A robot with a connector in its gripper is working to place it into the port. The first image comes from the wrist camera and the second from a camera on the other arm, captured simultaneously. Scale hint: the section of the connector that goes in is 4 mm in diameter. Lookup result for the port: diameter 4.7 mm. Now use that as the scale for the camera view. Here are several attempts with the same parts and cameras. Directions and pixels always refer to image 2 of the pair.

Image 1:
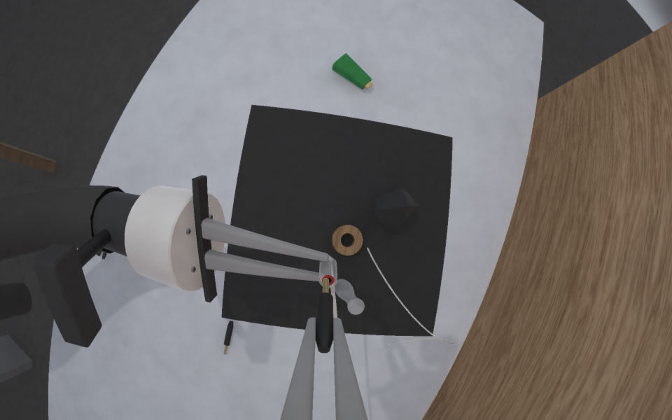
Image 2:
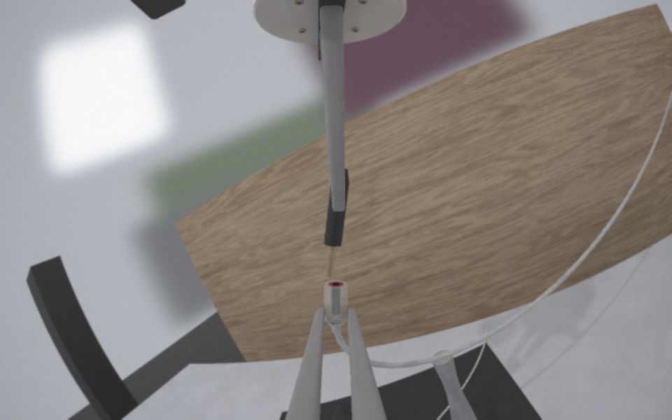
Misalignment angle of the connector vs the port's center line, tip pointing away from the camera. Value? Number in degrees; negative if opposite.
0
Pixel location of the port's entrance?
[336, 284]

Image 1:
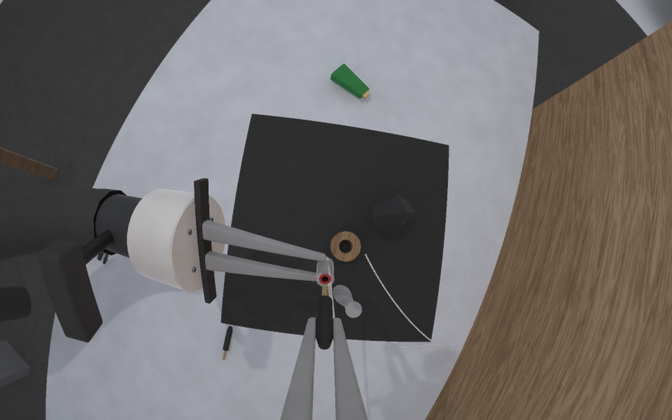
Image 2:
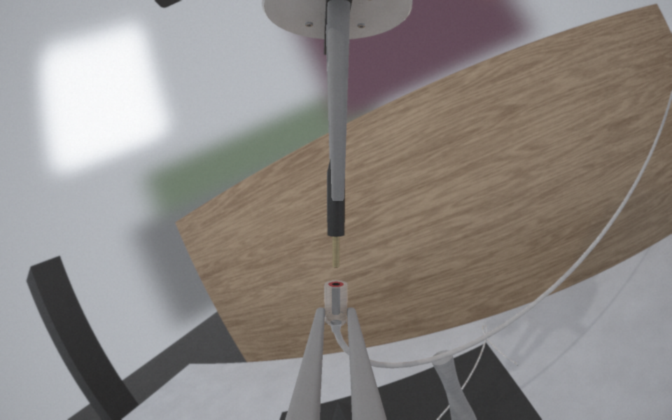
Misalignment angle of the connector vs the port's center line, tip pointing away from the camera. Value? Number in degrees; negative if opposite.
0
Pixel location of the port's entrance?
[336, 284]

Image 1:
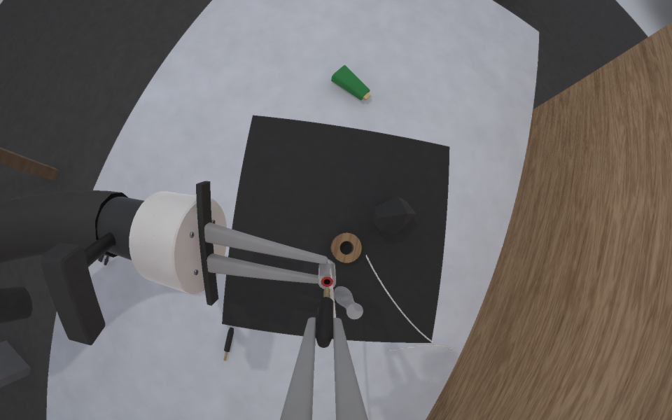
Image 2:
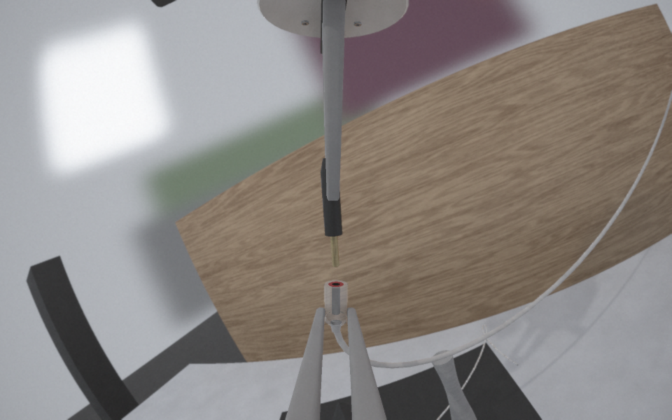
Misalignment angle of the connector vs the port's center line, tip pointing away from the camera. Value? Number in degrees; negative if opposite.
+2
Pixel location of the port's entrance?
[336, 284]

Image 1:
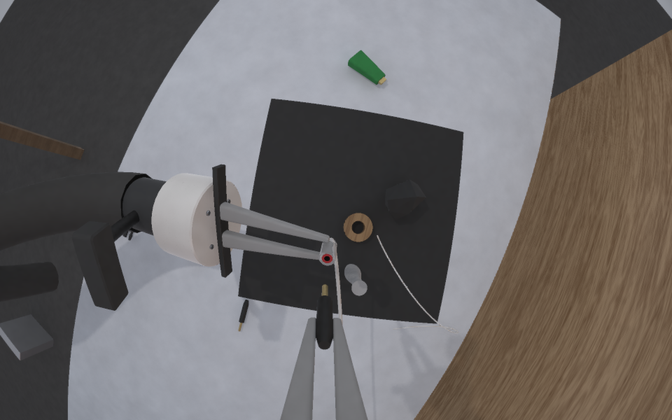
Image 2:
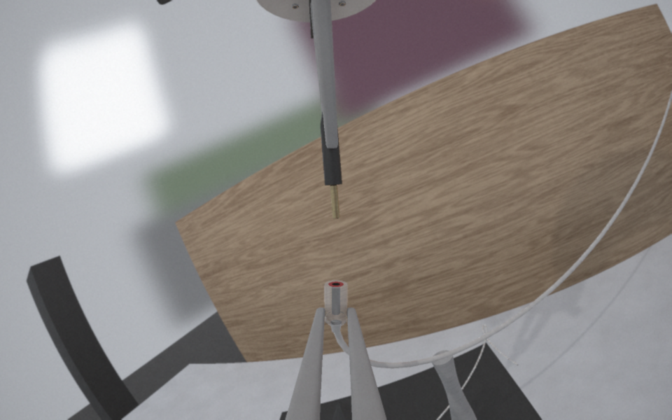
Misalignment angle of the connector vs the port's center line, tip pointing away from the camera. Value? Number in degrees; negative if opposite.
-5
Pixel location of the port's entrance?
[336, 284]

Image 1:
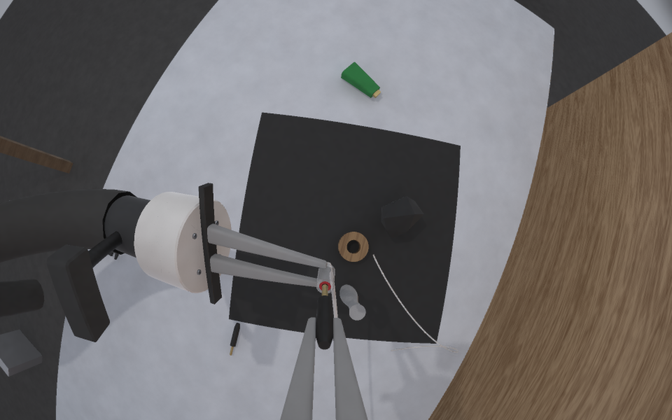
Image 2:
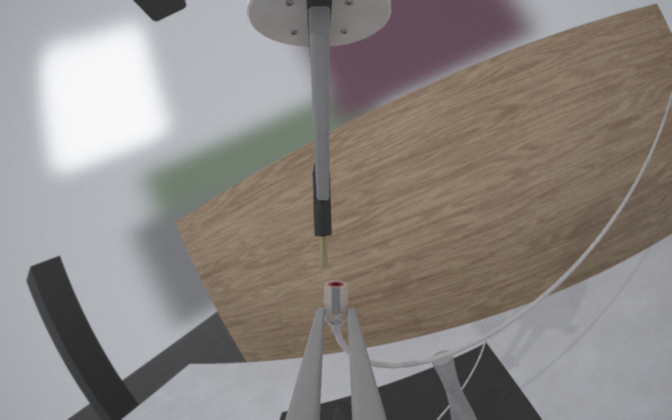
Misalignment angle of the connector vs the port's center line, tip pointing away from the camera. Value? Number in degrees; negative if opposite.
-3
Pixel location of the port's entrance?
[336, 284]
